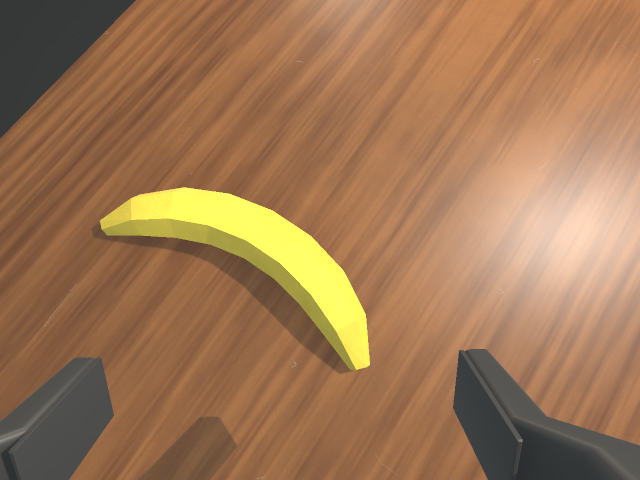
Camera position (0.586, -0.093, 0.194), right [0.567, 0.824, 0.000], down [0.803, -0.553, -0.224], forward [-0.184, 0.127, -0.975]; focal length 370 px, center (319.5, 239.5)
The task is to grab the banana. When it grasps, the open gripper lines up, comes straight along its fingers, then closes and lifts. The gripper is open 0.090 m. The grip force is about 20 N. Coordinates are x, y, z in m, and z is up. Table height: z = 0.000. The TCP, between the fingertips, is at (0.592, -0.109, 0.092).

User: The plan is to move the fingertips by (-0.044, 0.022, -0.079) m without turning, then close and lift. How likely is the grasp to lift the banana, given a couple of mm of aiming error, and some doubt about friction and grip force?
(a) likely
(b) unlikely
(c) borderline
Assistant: c
